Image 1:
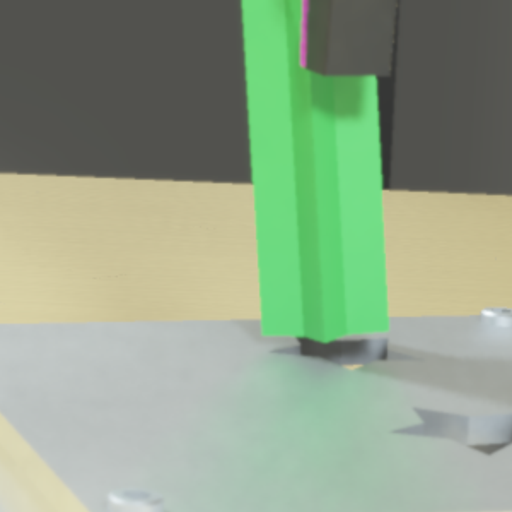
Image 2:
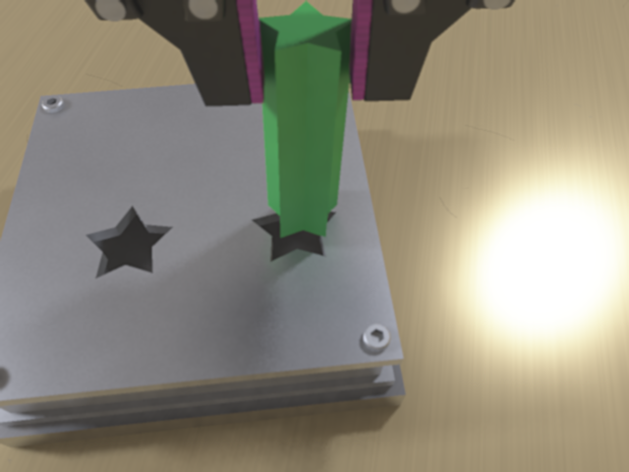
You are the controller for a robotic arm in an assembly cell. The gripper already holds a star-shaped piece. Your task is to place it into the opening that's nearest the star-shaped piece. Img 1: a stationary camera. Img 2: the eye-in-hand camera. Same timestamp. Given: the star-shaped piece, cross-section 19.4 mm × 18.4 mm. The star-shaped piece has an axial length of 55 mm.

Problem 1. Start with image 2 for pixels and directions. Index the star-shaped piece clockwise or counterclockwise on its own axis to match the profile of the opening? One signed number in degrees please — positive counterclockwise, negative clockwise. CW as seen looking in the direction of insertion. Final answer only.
4.2

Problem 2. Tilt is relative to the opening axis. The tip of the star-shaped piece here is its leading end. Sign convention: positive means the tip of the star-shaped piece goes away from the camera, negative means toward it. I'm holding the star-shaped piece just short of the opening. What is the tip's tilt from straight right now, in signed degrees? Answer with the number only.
-5.3

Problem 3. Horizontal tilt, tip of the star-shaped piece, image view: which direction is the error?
Left

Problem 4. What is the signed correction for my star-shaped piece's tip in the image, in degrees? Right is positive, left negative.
3.0°

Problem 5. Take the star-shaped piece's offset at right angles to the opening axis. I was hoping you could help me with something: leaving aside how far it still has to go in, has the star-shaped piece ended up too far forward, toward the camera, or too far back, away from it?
back
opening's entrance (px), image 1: (345, 350)
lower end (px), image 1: (325, 329)
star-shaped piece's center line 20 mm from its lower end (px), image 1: (318, 202)
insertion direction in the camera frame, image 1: [-0.03, 0.99, 0.12]
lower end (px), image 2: (302, 213)
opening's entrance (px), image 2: (295, 227)
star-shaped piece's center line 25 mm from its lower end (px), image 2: (304, 145)
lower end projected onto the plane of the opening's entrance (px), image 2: (303, 219)
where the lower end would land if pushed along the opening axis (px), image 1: (324, 347)
